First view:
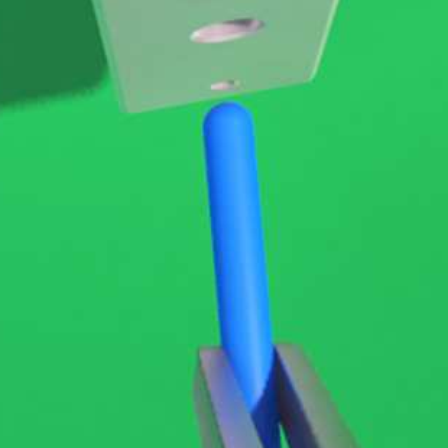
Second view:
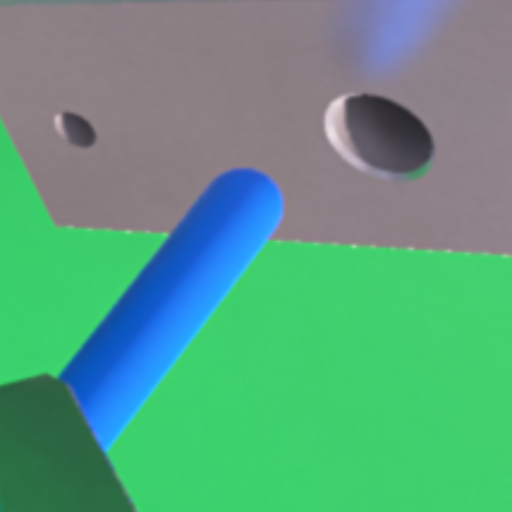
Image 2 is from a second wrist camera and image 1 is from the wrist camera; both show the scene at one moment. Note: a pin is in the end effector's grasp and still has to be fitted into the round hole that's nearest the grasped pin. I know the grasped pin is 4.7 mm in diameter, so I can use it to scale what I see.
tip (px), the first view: x=225, y=102
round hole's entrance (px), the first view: x=228, y=30
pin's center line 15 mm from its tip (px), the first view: x=238, y=256
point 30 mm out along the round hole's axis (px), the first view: x=279, y=348
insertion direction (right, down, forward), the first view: [-0.13, -0.99, 0.10]
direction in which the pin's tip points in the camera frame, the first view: [-0.05, -0.99, 0.12]
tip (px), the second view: x=259, y=183
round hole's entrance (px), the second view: x=379, y=137
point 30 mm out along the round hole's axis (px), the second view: x=129, y=486
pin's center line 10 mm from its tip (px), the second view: x=180, y=286
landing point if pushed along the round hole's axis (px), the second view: x=304, y=122
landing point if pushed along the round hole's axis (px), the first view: x=216, y=45

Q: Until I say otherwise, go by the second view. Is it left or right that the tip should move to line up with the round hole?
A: right

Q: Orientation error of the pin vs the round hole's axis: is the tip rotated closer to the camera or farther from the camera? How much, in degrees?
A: 4° farther

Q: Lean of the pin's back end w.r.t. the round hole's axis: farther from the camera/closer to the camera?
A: closer

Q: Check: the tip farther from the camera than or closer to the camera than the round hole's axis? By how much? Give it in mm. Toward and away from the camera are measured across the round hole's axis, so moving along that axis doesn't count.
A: 2.5 mm farther

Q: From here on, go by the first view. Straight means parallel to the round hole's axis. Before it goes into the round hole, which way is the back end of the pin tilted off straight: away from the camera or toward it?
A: The back end is tilted 3° toward the camera.

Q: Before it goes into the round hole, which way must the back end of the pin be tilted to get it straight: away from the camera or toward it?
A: The back end must be tilted 3° away from the camera.
